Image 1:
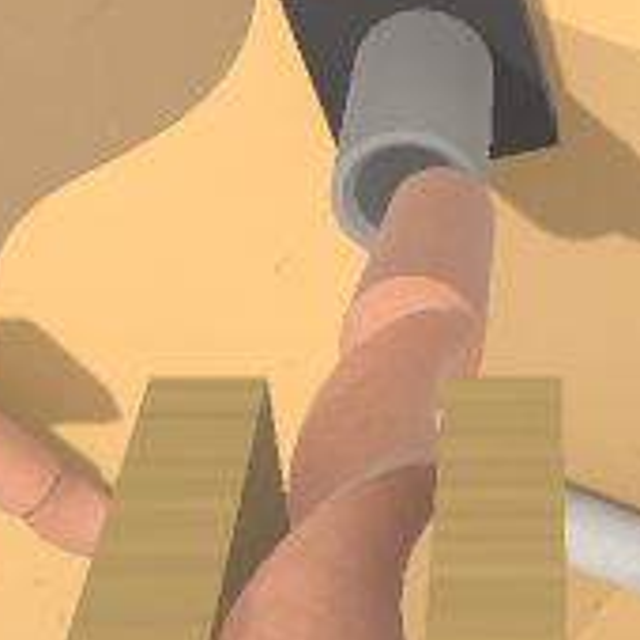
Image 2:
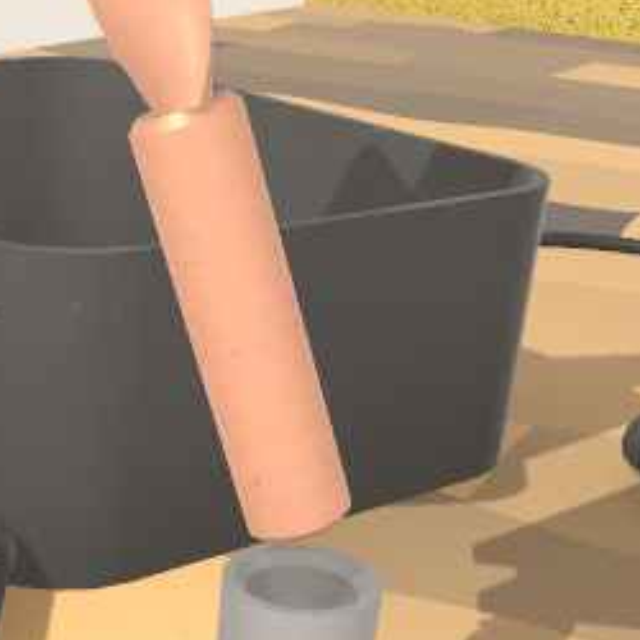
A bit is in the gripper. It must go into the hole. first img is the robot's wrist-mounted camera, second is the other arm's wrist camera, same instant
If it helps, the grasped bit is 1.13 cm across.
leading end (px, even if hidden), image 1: x=442, y=217
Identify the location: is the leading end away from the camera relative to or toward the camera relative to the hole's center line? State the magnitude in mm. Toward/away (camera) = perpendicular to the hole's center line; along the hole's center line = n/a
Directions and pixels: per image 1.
toward, 1 mm
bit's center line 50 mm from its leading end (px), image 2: x=163, y=39
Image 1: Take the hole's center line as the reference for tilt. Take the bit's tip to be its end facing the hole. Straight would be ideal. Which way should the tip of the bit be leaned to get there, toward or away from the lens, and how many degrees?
Toward the lens, 21°
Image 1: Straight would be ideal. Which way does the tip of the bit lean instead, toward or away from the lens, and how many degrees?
Away from the lens, 21°
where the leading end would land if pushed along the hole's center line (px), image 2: x=297, y=562
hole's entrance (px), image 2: x=302, y=578
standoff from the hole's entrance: 4 mm
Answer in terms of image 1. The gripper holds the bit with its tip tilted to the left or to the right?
The tip is tilted to the right.
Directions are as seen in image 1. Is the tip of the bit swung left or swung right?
It's swung right.
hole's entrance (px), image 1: x=408, y=199
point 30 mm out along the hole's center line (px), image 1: x=386, y=379
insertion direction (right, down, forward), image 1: [0.00, -0.63, 0.77]
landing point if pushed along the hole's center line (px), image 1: x=444, y=194
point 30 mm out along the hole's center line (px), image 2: x=334, y=298
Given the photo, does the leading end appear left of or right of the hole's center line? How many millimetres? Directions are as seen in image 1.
right, 4 mm
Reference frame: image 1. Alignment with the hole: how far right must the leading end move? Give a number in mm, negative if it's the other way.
-4
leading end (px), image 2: x=302, y=524
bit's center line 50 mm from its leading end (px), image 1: x=404, y=376
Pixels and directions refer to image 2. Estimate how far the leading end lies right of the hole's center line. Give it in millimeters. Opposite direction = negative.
-1
